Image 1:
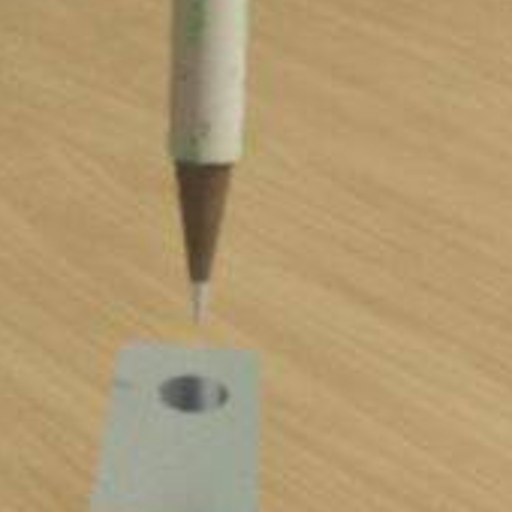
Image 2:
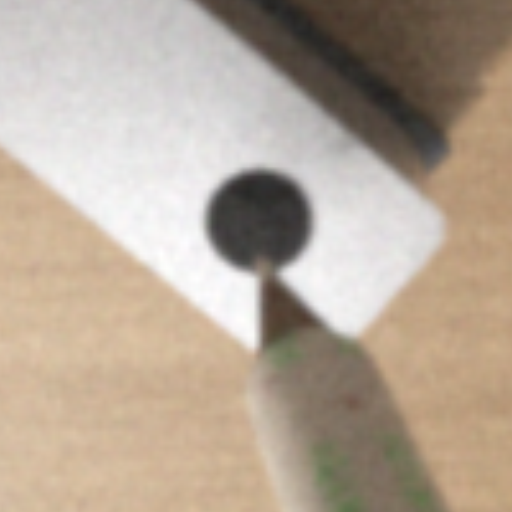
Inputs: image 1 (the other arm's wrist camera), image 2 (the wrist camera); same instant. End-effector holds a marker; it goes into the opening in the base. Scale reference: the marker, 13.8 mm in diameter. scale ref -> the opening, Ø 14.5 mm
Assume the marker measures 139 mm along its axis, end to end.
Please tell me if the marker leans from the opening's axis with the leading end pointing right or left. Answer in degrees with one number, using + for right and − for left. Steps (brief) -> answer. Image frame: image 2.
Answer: Leading end at (261, 264)
50 mm back along its center line: (349, 476)
If it were straight, that would be at (256, 425)
The difference has a component of 96.8 px right
At about 11.05 px/mm, that's 96.8 / 11.05 = 8.8 mm
Its back end leans asin(8.8 / 50) = 10° that way, so its leading end points left
Answer: -10
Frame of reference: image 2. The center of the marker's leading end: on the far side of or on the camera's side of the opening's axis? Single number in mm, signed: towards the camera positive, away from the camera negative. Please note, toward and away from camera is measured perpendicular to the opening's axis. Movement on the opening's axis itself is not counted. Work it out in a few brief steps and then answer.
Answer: Image 2: leading end at (261, 264), opening at (258, 222)
Image 1: leading end at (198, 320), opening at (192, 393)
Let g be the gap along the axis, d the offset away from image 2's camera, and s the offset to the right in image 2
s ≈ 0.6 mm
In image 2 it looks 5.0 mm out along the axis: 0.26 g + 0.96 d - 0.01 s = 5.0
In image 1 it looks 14.3 mm out along the axis: 0.86 g + 0.32 d + 0.41 s = 14.3
Solving: g = 16.0 mm, d = 0.9 mm
Answer: -0.9
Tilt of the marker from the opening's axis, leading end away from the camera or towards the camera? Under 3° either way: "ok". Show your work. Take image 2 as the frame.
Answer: Leading end at (261, 264)
50 mm back along its center line: (349, 476)
If it were straight, that would be at (256, 425)
The difference has a component of 51.8 px away from the camera
At about 10.16 px/mm, that's 51.8 / 10.16 = 5.1 mm
Its back end leans asin(5.1 / 50) = 6° that way, so its leading end points towards the camera
Answer: towards
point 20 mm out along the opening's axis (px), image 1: (197, 305)
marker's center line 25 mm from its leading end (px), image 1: (202, 195)
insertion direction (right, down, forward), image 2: [0.00, -0.41, 0.91]
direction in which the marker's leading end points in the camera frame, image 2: [-0.17, -0.50, 0.85]
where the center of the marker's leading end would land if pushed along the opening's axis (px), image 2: (263, 228)
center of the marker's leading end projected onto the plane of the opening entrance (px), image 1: (193, 391)
